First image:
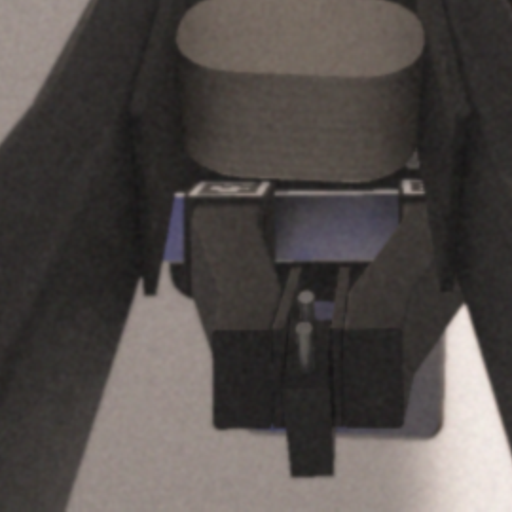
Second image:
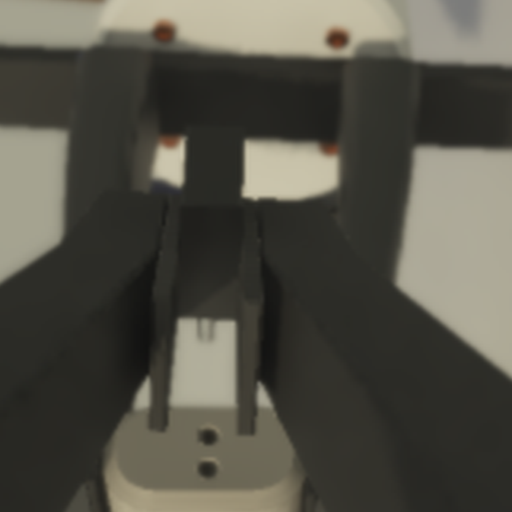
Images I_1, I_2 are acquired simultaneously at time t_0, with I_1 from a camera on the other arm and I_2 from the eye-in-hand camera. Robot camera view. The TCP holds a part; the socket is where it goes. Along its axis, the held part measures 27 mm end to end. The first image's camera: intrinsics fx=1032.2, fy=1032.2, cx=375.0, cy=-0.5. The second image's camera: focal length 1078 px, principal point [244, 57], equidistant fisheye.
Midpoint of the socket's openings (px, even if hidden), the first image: [305, 143]
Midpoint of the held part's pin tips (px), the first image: [305, 312]
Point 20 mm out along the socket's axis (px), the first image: [305, 264]
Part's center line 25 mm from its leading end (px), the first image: [313, 434]
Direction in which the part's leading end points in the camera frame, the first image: [-0.01, -0.85, -0.53]
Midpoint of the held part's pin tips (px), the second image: [206, 319]
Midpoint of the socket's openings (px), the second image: [208, 451]
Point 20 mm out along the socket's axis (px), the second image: [204, 368]
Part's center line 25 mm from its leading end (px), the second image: [213, 175]
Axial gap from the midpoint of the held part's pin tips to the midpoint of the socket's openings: 24 mm
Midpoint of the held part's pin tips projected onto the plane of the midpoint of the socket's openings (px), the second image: [211, 423]
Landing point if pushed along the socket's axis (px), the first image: [305, 167]

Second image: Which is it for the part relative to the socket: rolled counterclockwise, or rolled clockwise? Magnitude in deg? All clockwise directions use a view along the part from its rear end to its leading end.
Clockwise, 1.7°

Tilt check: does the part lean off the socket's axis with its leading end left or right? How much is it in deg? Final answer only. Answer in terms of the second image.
Left, 2.7°

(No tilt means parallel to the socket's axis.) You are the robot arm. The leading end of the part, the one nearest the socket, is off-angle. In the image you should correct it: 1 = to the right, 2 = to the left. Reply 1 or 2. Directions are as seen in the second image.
1

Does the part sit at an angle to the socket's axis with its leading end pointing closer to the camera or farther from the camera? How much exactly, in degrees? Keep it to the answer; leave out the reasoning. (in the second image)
Farther, 1.5°

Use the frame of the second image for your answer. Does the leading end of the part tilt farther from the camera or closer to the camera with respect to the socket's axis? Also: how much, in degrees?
Farther, 1.5°

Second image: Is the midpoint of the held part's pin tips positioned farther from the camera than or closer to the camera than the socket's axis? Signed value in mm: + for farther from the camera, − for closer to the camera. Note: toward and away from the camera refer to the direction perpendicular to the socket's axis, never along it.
4

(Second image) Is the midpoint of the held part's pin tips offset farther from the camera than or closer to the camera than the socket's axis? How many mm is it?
Farther, 4 mm
